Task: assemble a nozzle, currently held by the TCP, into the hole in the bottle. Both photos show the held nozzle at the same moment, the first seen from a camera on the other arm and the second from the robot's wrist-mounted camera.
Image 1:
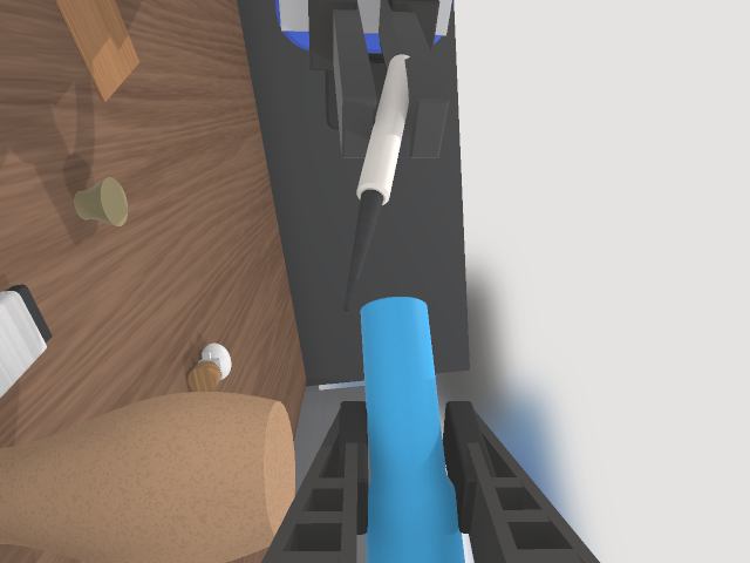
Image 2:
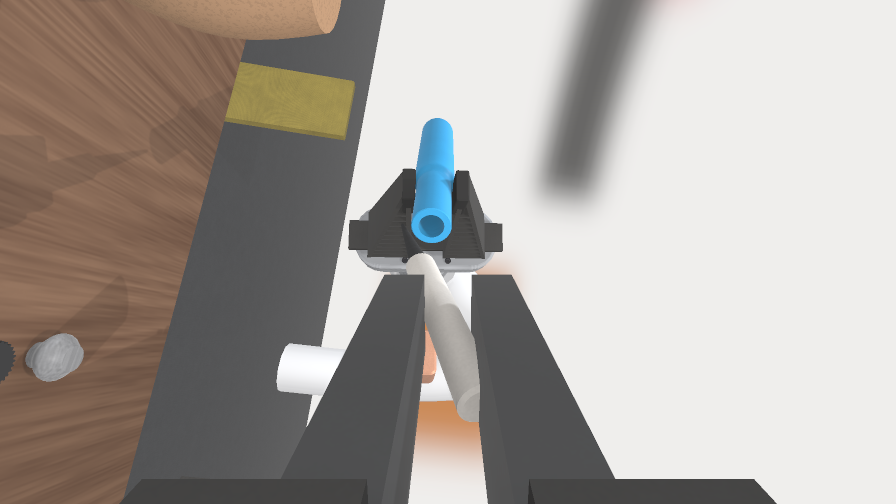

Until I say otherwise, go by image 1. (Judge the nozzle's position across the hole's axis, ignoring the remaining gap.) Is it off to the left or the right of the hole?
left
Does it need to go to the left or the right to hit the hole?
right
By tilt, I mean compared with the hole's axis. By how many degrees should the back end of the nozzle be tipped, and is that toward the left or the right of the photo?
13°, toward the left.
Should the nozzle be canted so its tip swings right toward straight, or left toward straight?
Right
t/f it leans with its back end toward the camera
false
